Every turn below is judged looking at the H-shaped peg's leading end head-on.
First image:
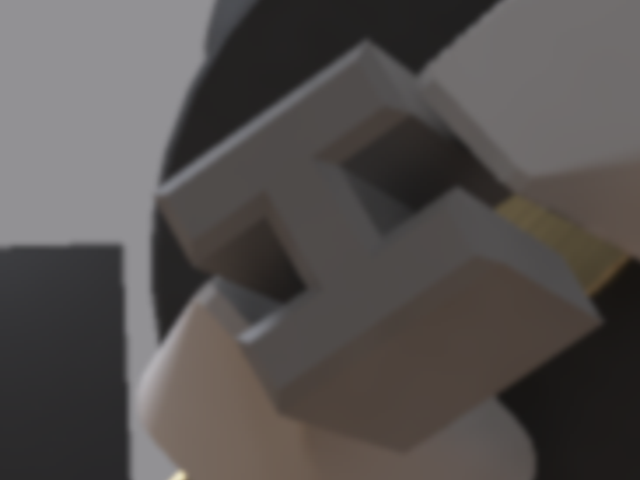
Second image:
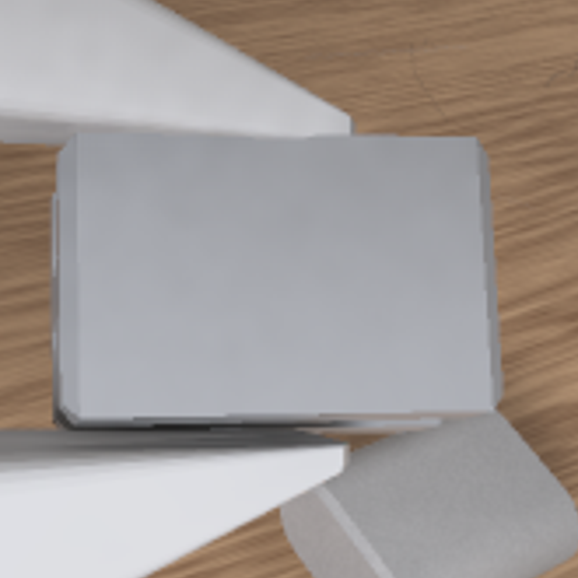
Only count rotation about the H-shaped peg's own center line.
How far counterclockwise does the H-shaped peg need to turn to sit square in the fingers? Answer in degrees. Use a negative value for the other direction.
10
